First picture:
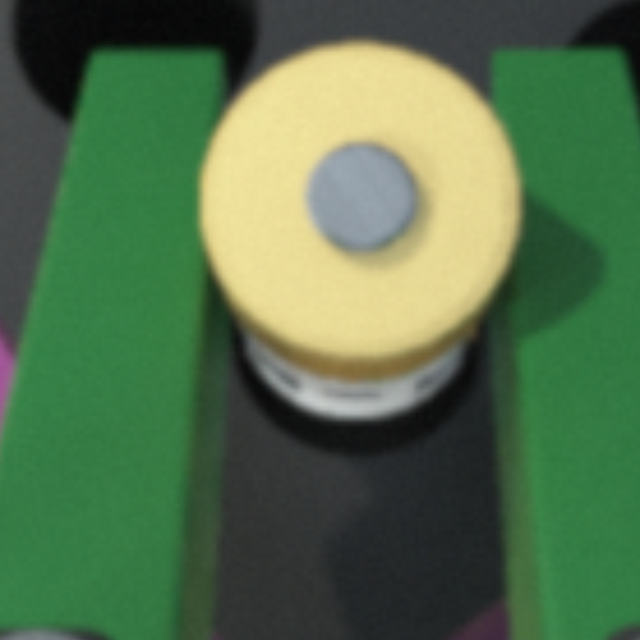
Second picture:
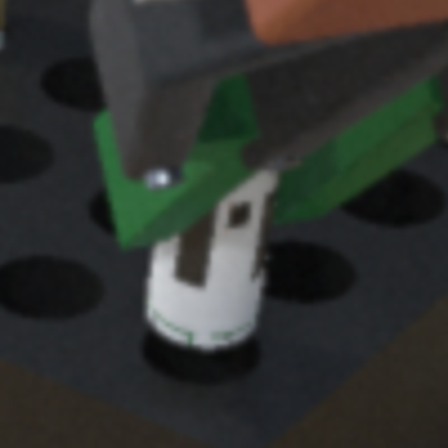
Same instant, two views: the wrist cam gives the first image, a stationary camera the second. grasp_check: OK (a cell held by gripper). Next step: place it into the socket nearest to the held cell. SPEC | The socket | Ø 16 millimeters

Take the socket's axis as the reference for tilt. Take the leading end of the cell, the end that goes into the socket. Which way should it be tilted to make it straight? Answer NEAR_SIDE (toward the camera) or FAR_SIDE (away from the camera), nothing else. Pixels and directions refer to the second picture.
NEAR_SIDE

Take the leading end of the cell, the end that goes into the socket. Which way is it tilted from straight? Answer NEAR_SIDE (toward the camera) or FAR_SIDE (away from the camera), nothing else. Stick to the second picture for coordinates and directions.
FAR_SIDE

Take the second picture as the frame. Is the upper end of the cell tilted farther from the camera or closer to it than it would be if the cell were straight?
closer

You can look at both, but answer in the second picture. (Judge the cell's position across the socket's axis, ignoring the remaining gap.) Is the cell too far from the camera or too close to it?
Too far from the camera, by 0.8 mm.

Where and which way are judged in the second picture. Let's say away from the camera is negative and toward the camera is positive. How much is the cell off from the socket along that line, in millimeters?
-0.8 mm

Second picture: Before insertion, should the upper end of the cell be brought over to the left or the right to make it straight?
left

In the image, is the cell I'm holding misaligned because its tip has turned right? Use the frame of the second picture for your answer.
No

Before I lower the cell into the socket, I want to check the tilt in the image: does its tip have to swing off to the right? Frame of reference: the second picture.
Yes
